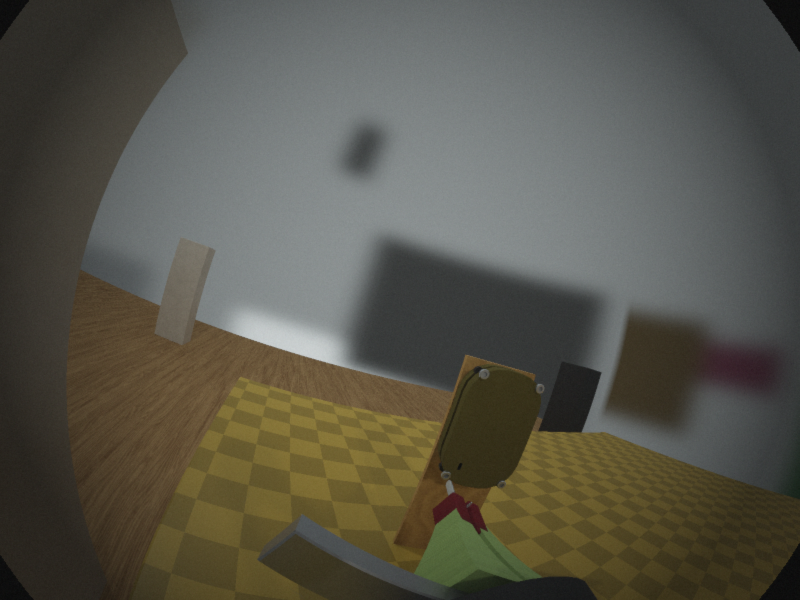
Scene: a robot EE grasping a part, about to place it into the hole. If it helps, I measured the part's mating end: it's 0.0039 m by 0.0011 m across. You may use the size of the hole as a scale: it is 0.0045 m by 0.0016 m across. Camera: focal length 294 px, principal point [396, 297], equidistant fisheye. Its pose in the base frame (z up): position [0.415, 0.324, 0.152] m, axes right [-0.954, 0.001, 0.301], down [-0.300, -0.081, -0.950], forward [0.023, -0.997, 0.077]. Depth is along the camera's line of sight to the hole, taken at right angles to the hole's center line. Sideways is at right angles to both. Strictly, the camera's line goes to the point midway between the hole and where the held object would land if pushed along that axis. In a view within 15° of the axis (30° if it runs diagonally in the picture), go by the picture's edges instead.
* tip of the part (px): [448, 481]
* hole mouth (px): [459, 466]
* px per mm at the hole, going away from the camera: 1.5
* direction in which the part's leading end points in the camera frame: [0.00, 0.00, 1.00]
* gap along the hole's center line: 14 mm
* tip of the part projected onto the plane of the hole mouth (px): [443, 468]
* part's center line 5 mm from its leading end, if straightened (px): [449, 486]

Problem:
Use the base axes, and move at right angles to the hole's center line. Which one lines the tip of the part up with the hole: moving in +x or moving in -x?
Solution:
-x

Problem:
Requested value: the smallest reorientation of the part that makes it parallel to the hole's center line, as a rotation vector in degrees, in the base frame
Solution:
[4, 0, -1]

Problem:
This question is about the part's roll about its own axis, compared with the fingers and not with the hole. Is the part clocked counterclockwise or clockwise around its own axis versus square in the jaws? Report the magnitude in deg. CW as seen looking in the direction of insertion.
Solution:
Unclear from this view: somewhere between 28.0° clockwise and 13.0° counterclockwise. I'd look again from closer, or from another side.

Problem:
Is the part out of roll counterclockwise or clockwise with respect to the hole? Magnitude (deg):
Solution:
Unclear from this view: probably between 53.0° clockwise and 12.0° clockwise. I'd look again from closer, or from another side.

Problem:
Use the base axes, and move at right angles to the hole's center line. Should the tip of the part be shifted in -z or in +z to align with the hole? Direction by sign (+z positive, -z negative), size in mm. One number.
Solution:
3
